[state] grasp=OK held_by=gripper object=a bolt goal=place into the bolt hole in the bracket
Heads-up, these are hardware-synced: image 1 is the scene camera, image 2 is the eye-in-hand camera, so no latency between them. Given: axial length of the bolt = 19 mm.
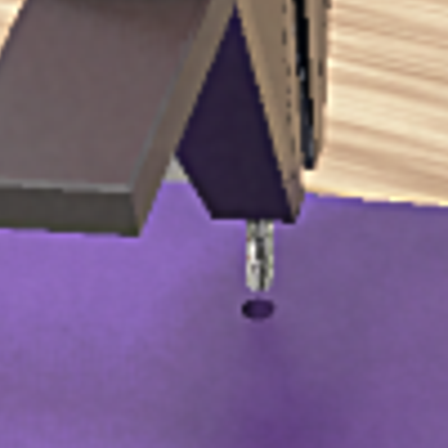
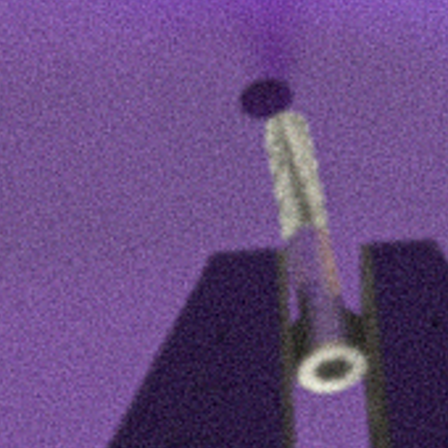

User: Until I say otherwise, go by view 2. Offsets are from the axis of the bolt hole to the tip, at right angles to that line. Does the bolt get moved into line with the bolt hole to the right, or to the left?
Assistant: left
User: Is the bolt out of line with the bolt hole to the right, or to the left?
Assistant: right
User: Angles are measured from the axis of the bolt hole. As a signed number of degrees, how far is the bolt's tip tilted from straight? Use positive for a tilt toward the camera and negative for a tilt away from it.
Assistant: +2°
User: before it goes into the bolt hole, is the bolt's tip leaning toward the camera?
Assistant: yes
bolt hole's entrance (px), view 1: [258, 309]
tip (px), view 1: [259, 283]
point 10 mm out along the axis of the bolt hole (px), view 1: [255, 238]
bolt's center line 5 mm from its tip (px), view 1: [259, 247]
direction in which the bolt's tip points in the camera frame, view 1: [0.01, 0.74, 0.68]
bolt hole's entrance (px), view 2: [266, 99]
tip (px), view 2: [285, 126]
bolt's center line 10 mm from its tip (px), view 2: [308, 243]
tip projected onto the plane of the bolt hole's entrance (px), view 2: [280, 97]
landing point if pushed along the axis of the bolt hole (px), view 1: [260, 303]
